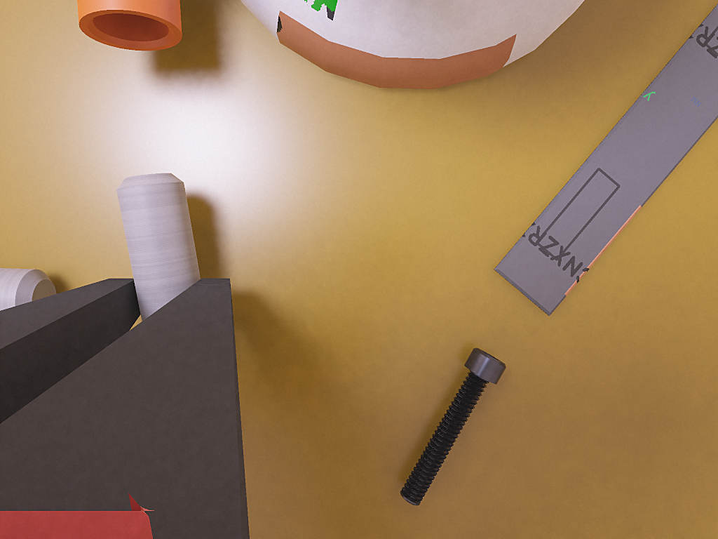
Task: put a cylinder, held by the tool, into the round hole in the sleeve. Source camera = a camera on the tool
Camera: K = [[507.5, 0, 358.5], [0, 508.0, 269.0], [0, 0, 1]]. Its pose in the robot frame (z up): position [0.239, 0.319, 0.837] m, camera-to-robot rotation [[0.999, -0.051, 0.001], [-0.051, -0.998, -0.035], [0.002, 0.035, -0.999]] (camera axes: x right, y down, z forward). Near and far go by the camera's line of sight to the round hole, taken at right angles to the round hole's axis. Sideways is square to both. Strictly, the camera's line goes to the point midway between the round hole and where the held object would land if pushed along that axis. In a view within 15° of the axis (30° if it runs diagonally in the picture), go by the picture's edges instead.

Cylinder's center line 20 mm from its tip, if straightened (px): (155, 278)
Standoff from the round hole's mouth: 25.7 mm
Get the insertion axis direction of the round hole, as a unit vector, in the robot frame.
[0.00, 1.00, 0.00]
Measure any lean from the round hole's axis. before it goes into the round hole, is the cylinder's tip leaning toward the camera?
yes
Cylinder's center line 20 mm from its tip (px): (167, 276)
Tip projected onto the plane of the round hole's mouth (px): (140, 40)
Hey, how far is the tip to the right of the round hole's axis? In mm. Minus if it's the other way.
1.2
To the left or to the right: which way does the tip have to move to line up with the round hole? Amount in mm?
Left, 1.2 mm
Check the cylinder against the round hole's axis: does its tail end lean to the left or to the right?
Right
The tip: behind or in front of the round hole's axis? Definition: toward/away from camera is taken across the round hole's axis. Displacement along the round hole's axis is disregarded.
Behind
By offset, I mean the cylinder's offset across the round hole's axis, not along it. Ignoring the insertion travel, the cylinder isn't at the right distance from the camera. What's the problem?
It's too far from the camera.
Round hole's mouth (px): (132, 32)
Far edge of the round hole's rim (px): (133, 45)
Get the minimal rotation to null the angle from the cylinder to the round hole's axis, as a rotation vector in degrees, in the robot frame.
[-7, 0, -4]
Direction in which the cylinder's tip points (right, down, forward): [-0.12, -0.98, -0.16]
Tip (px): (148, 175)
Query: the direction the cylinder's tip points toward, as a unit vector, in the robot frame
[-0.07, 0.99, 0.13]
